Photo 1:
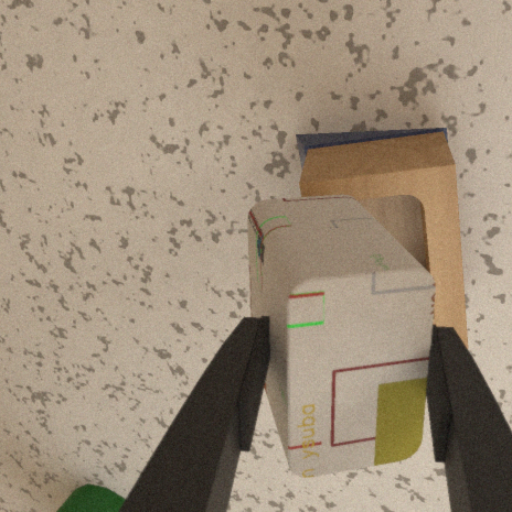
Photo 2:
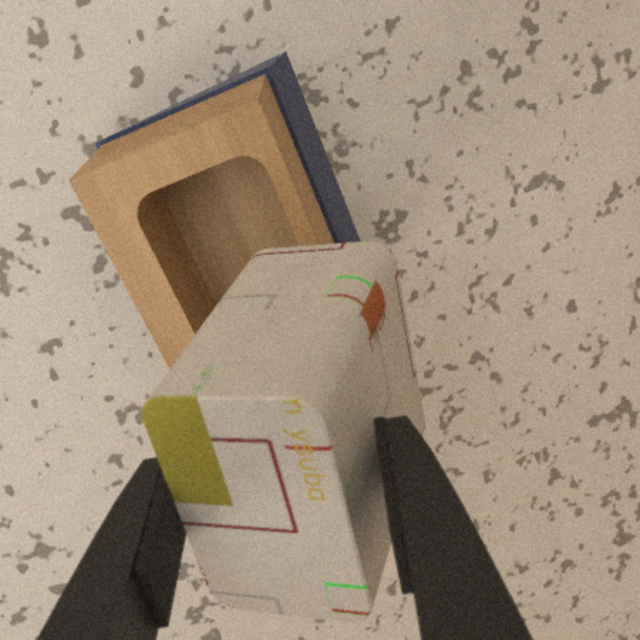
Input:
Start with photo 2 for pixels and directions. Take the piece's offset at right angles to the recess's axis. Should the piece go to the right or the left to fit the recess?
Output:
It should go to the left.
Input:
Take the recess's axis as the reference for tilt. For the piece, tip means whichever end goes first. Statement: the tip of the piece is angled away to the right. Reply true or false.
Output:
true
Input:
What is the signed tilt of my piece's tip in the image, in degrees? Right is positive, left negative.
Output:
16°
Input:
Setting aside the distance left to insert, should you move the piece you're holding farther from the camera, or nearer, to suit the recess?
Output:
Nearer
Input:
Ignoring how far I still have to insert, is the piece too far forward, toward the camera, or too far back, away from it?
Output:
It's too far back.
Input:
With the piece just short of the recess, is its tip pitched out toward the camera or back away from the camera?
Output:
Out toward the camera
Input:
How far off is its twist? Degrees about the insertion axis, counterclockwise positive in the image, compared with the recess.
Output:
-10
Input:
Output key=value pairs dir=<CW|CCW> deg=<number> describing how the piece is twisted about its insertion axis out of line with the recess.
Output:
dir=CW deg=10
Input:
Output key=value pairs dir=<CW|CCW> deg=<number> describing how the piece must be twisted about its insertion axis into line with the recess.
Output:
dir=CCW deg=10
